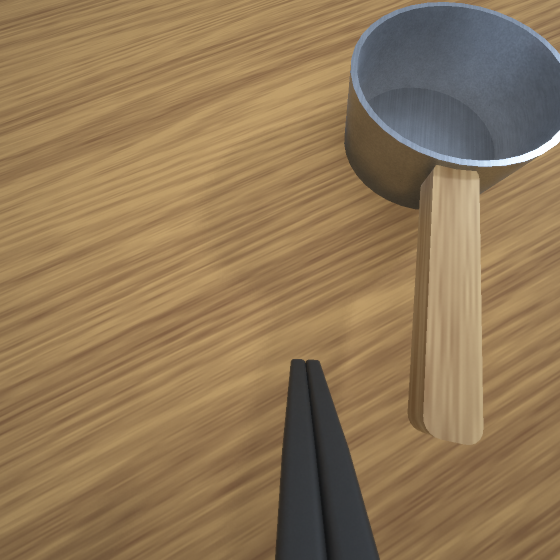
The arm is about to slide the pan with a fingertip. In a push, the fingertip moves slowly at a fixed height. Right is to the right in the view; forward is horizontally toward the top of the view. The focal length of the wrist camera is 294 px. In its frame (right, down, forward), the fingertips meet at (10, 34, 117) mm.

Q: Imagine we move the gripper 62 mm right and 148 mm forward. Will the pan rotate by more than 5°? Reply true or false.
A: true

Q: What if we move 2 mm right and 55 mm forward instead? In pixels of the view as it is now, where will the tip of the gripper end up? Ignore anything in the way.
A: (306, 239)

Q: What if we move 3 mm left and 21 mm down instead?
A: (293, 366)
